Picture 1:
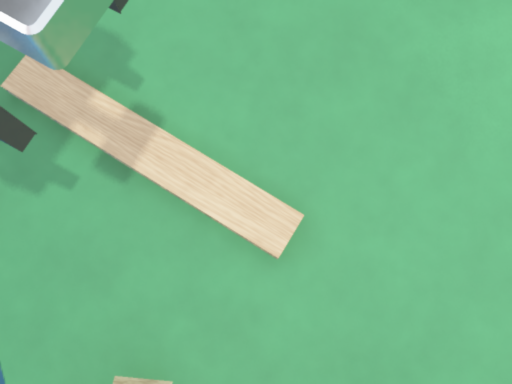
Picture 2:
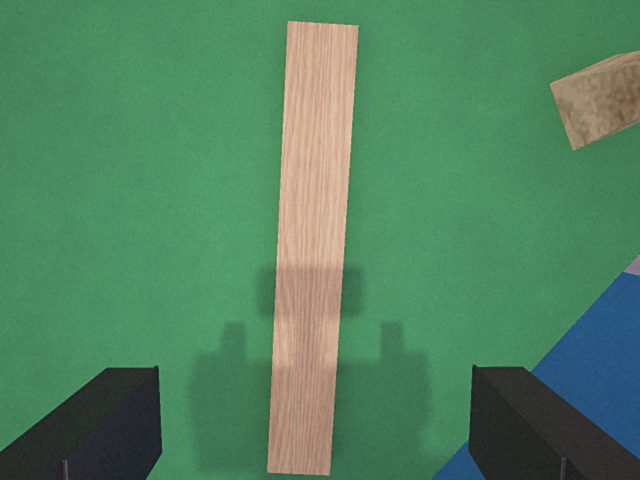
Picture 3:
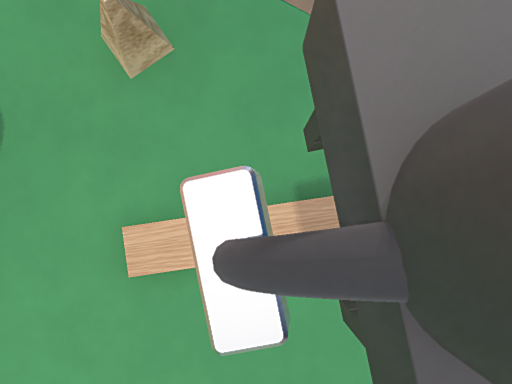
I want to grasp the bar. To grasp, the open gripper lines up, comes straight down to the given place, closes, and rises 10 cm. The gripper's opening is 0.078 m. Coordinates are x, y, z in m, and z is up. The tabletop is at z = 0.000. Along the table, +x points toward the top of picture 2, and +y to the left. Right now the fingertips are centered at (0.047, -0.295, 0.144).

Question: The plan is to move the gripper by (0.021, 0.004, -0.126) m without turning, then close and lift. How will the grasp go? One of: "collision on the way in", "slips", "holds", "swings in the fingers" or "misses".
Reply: misses

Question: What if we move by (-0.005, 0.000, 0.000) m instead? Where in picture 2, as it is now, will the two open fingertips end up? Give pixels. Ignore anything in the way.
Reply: (161, 427) and (469, 426)

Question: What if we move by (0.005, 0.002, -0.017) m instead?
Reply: (176, 362) and (439, 362)

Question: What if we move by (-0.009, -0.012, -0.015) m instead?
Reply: (225, 409) and (489, 408)

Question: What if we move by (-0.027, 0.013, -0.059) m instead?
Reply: (191, 392) and (378, 391)

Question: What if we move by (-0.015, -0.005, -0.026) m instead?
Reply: (210, 408) and (450, 407)
